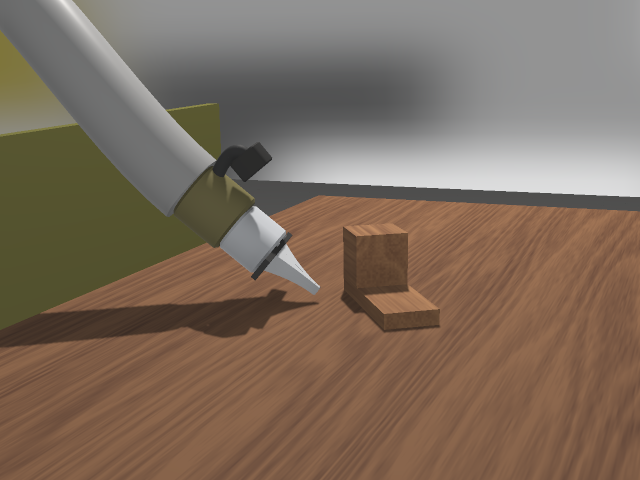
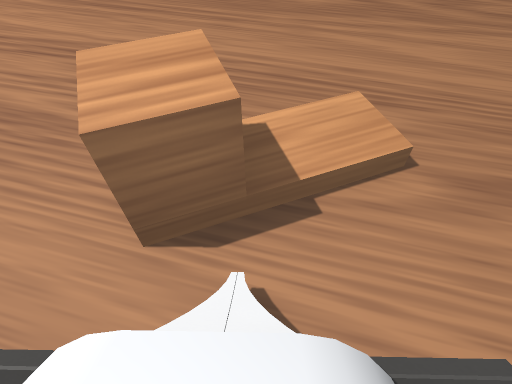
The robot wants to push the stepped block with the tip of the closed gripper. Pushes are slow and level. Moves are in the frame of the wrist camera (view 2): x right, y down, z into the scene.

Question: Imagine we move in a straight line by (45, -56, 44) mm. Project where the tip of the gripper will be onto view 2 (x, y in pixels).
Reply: (327, 155)

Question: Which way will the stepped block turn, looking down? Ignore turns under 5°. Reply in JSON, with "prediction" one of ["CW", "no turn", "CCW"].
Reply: {"prediction": "CCW"}

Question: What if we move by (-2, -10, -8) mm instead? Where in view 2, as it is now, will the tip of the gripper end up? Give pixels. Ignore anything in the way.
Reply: (231, 262)

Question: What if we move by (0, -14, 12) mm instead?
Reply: (239, 241)
